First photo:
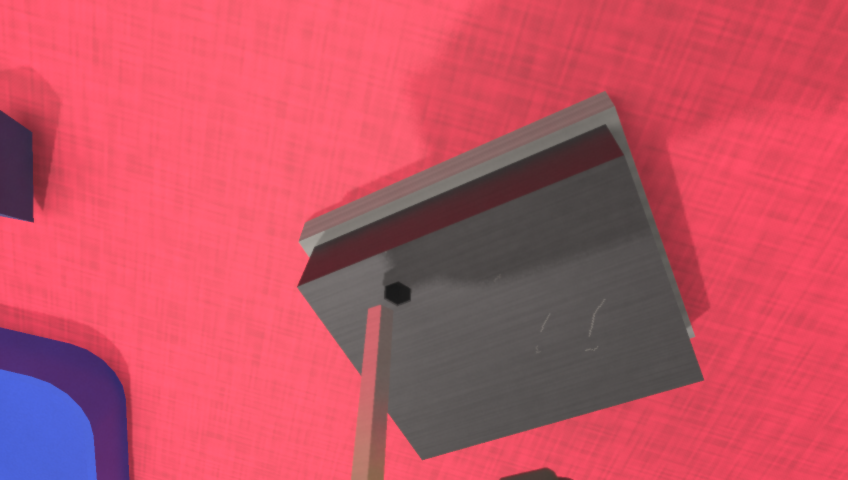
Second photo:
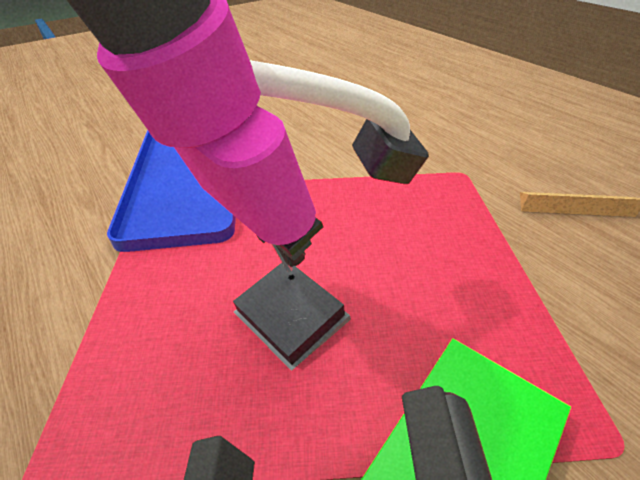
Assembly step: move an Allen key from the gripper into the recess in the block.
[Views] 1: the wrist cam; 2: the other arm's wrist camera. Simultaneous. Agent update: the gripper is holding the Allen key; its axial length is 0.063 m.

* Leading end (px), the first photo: (380, 313)
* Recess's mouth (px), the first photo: (397, 294)
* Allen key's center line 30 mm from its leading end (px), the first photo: (368, 462)
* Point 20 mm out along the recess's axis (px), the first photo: (385, 364)
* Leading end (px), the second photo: (289, 269)
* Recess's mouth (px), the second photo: (291, 277)
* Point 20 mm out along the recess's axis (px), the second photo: (287, 261)
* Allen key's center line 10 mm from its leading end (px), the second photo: (285, 263)
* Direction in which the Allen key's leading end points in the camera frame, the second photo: [0.22, 0.56, 0.80]
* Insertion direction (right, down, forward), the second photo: [0.10, 0.66, 0.74]
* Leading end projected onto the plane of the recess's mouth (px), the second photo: (290, 274)
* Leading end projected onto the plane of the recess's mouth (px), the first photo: (384, 292)

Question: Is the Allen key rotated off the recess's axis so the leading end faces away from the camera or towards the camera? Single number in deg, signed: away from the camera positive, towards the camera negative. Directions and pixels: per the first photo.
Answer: -8

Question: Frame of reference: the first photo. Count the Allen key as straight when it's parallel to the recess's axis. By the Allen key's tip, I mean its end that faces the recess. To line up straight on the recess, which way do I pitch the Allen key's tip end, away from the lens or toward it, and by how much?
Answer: Away from the lens, 8°

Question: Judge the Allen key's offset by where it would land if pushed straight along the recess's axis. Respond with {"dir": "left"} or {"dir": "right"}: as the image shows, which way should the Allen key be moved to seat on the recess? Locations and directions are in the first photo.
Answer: {"dir": "right"}

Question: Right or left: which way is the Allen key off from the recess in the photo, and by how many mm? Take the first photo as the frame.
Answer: Left, 2 mm

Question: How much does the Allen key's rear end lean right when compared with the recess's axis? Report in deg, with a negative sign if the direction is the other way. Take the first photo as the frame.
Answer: +5
